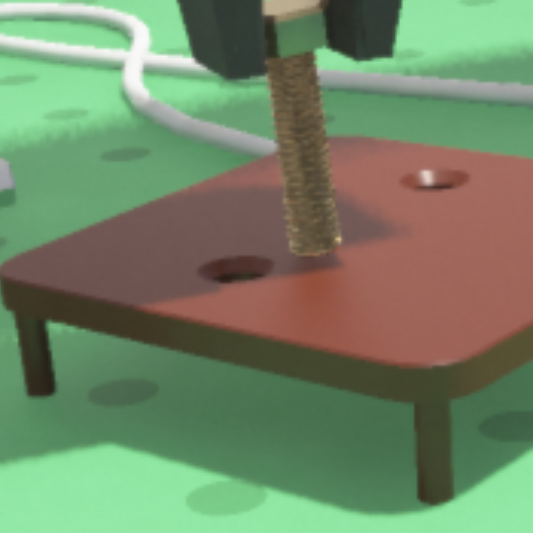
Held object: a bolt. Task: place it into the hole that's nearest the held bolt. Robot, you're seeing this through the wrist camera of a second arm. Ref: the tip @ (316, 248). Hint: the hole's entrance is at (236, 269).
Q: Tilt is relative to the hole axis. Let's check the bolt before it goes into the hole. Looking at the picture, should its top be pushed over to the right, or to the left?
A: Right

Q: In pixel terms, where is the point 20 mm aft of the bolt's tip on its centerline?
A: (298, 115)

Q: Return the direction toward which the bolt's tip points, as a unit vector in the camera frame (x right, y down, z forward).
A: [0.14, 0.83, 0.55]

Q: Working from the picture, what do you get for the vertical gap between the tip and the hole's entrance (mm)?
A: 1

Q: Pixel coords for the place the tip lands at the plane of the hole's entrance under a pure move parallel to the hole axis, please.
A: (316, 258)
